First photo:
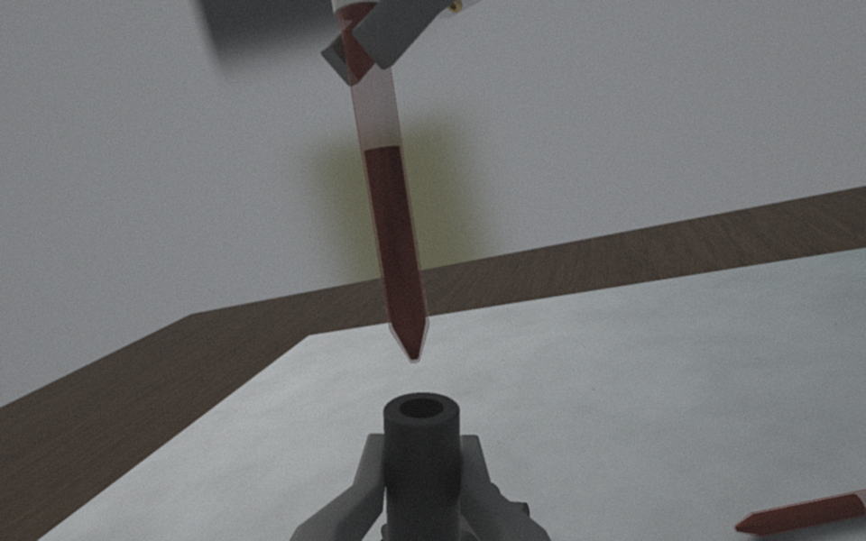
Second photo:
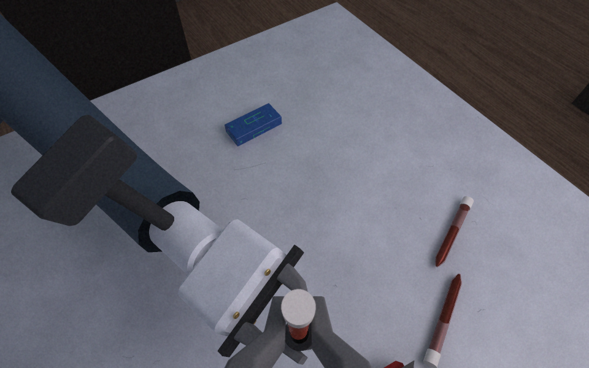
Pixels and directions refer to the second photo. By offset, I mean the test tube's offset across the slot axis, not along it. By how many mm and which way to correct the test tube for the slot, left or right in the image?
1 mm left
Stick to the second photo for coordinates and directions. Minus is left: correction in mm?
-1 mm
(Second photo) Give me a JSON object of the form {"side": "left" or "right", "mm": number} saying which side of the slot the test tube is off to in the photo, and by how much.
{"side": "right", "mm": 1}
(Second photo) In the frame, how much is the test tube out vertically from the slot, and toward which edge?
1 mm, toward the top edge
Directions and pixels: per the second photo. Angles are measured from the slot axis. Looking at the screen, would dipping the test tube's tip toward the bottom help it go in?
No
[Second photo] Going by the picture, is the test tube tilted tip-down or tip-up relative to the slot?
tip-down
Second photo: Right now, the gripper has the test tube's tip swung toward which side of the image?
Left
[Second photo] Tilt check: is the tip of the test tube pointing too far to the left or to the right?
left
